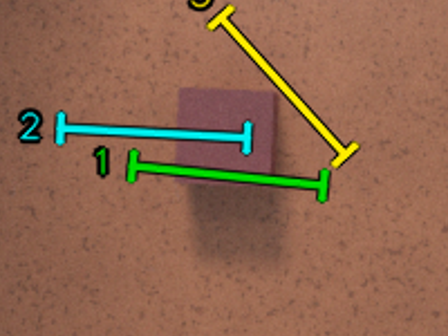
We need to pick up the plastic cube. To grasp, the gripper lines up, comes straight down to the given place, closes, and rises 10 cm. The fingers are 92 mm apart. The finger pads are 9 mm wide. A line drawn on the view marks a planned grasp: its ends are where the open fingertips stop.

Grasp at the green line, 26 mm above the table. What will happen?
It's held firmly, and lifts cleanly.
